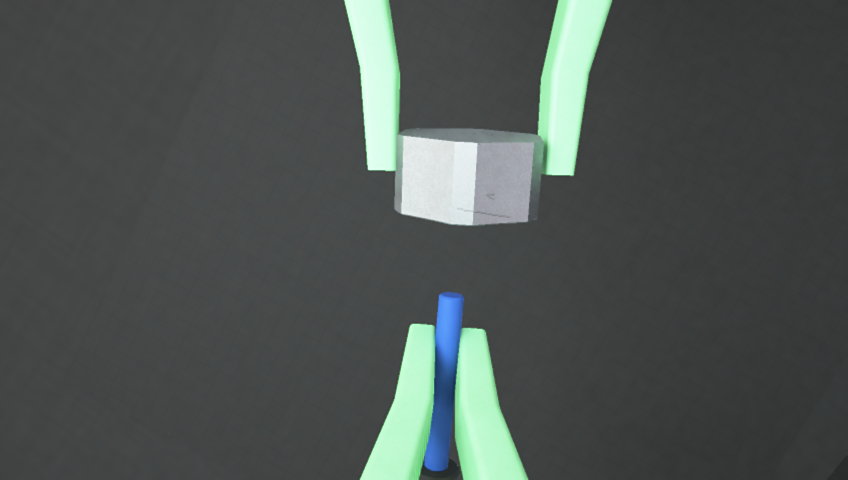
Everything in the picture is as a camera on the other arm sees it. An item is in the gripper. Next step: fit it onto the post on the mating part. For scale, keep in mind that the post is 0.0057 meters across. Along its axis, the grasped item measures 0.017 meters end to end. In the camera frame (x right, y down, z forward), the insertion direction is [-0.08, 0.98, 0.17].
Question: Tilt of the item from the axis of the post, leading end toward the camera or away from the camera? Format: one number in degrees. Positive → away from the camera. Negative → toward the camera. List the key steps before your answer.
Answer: If it were straight, the item would be seen about 84° from end-on
It's seen about 78° from end-on
Its back end leans 84 - 78 = 6° toward the camera, so its leading end points away from the camera
Final answer: 6
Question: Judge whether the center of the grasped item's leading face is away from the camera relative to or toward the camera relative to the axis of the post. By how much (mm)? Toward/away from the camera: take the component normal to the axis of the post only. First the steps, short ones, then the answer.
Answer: Leading end at (466, 209), post at (451, 294)
Gap along the axis ≈ 19.5 mm
Pushed straight on, it lands at (459, 290)
Its miss has a component of 5.0 px away from the camera
Scale that way ≈ 1.05 px/mm
Offset = 5.0 / 1.05 = 4.8 mm
Final answer: 4.8 mm away
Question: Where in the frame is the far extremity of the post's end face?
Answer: (452, 291)
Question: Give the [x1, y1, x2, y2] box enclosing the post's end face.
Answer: [439, 291, 464, 298]
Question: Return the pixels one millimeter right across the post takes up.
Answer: 4.4
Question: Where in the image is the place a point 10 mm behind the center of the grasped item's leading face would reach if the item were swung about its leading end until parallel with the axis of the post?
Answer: (470, 165)
